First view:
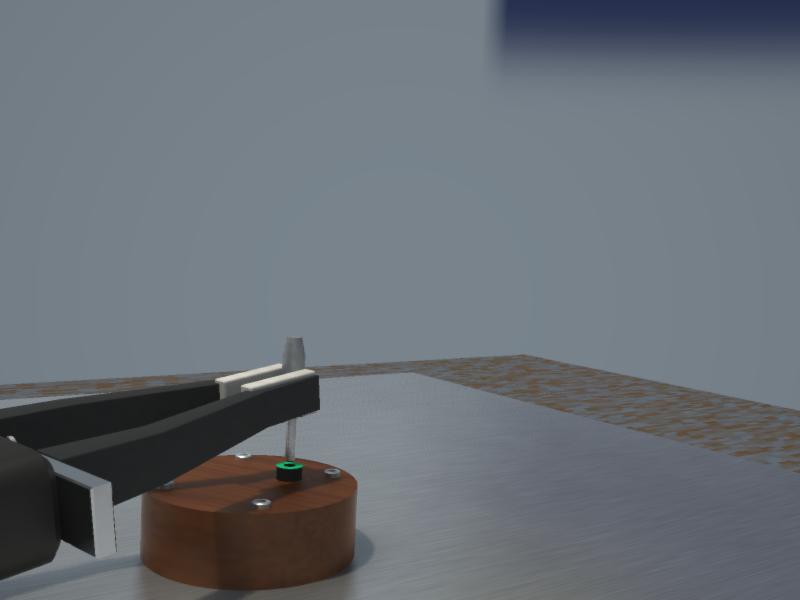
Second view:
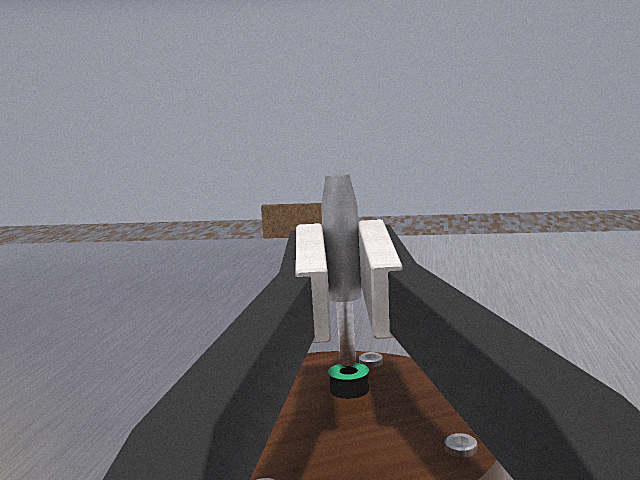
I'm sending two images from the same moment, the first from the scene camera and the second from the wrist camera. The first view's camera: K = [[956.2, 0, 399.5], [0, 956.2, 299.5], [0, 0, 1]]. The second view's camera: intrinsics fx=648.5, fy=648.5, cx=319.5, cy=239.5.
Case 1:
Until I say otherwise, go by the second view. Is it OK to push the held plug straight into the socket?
Yes. It's lined up and straight, so push it straight in.
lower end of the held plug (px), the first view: (289, 461)
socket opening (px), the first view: (289, 465)
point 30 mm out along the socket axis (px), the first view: (292, 388)
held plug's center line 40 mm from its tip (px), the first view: (293, 358)
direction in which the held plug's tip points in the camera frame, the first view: [-0.05, 1.00, 0.08]
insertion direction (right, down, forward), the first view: [-0.05, 1.00, 0.08]
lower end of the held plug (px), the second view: (347, 364)
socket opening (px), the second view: (348, 370)
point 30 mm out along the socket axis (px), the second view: (342, 255)
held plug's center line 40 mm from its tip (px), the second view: (339, 208)
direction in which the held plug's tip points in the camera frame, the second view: [0.06, 0.98, 0.21]
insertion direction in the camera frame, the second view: [0.06, 0.98, 0.21]
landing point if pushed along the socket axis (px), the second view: (348, 370)
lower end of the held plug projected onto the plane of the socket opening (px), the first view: (289, 465)
